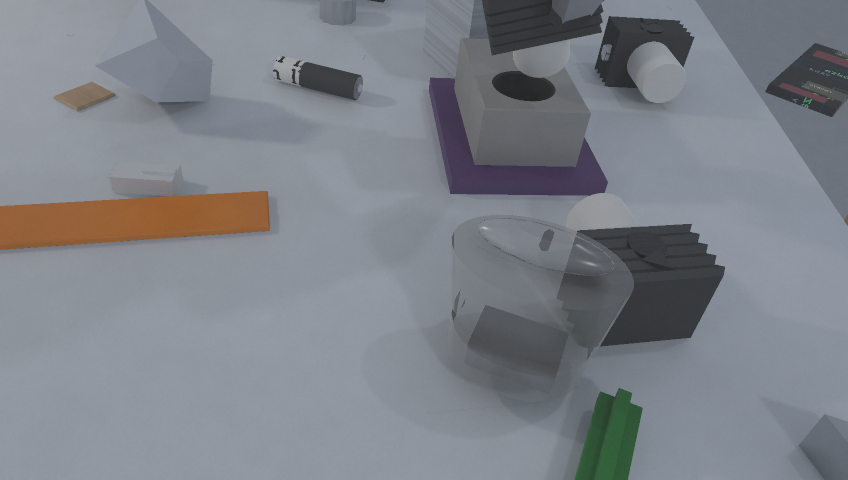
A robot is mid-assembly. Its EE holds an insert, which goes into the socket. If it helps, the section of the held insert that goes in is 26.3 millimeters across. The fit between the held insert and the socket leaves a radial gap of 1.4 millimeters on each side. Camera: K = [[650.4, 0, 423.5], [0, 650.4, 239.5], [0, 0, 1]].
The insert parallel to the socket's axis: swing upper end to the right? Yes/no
yes

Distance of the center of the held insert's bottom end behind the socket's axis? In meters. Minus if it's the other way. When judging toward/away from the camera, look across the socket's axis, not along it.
0.0036

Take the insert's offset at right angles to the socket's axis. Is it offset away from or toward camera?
Away

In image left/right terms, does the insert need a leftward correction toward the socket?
Yes

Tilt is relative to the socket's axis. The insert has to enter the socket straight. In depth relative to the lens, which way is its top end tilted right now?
Toward the lens

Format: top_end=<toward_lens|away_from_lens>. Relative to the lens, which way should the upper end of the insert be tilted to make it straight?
top_end=away_from_lens
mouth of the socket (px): (523, 85)
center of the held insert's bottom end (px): (541, 56)
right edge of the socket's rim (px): (553, 90)
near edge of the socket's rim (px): (520, 99)
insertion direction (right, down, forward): [-0.09, 0.76, 0.65]
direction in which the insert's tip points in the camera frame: [0.20, 0.41, 0.89]
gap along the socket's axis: 0.0145 m
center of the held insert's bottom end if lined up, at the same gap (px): (529, 57)
